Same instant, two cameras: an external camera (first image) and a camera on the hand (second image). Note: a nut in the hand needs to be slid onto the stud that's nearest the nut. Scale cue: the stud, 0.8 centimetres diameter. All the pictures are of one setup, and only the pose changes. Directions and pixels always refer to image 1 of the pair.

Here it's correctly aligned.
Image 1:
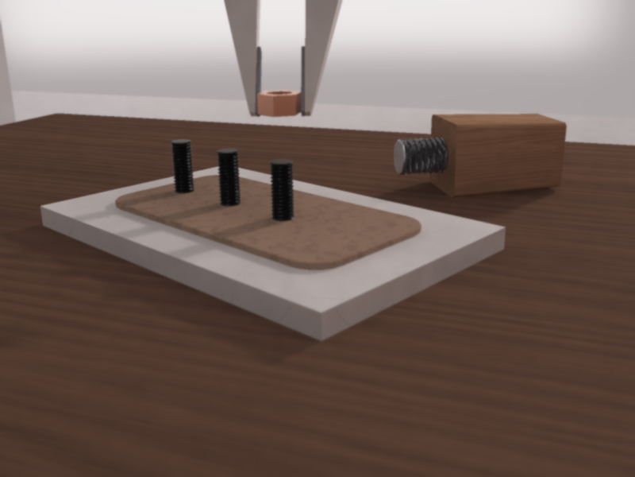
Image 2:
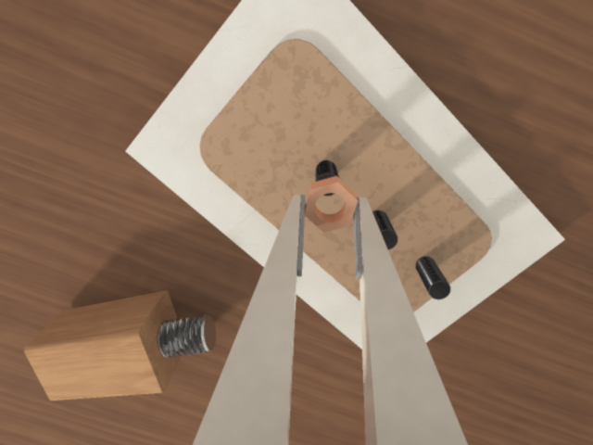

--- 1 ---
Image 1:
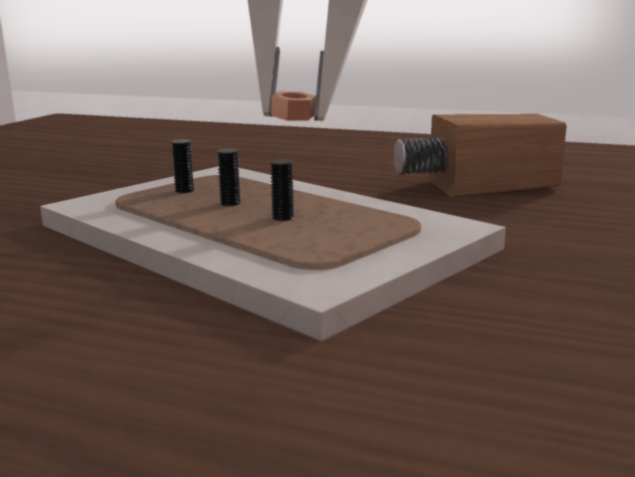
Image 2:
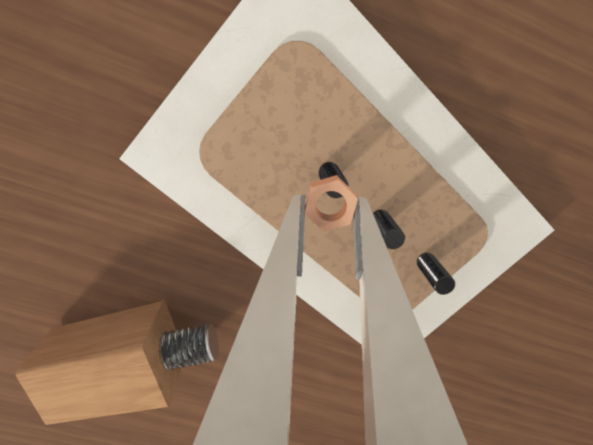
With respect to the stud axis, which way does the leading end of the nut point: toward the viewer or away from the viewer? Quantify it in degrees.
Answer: 4.8° away
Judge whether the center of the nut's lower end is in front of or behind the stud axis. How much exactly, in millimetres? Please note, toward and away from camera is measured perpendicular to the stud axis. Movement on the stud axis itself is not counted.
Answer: 1.0 mm in front
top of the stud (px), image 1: x=281, y=161
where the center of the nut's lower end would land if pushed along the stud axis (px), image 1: x=294, y=161
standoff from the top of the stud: 15.3 mm

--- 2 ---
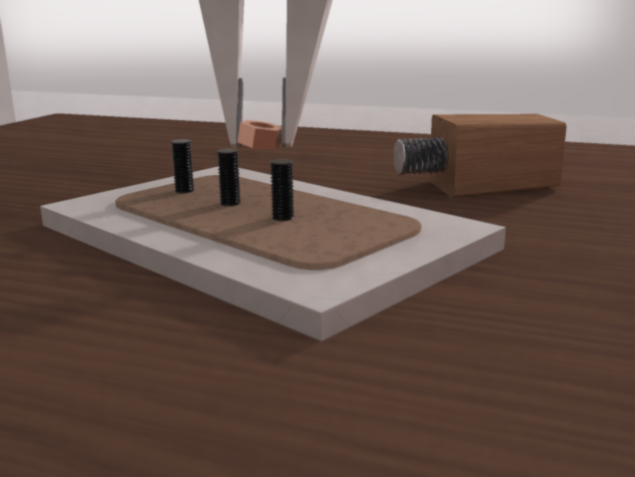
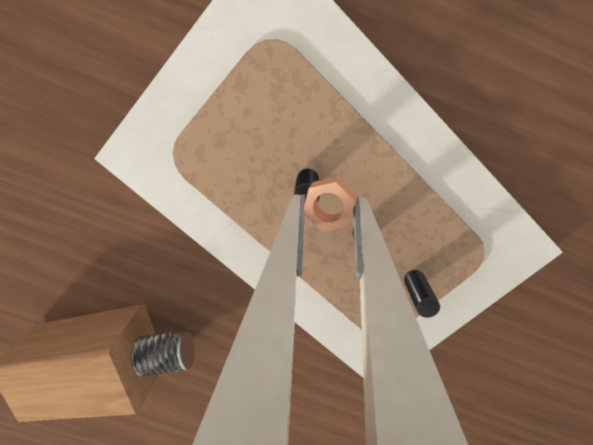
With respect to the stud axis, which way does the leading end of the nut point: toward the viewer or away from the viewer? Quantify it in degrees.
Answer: 1.2° away
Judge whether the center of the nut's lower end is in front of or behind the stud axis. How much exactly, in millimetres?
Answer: 0.2 mm in front
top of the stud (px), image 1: x=281, y=161
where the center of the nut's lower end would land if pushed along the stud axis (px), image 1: x=259, y=162
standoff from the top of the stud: 5.7 mm
